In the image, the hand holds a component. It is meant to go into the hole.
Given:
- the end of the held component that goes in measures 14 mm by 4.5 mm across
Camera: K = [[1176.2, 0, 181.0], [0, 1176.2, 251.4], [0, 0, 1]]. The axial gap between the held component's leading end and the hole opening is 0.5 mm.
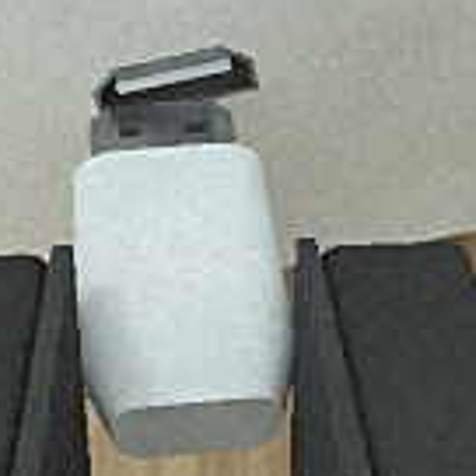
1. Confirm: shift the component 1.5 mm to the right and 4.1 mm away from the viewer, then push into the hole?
No. That move goes the wrong way. Swing the component's rear end 3° to the left, pivoting on its tip. Twist it 13° anticlockwise, as seen from its rear end. Move the component 1.5 mm to the right and 4.1 mm toward the viewer. Then push it straight in.
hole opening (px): [173, 82]
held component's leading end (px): [159, 117]
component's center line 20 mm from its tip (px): [178, 271]
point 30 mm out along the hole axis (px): [189, 331]
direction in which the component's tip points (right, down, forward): [-0.09, -0.75, 0.66]
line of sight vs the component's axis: 42°
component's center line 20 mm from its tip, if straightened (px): [168, 273]
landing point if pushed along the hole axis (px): [159, 114]
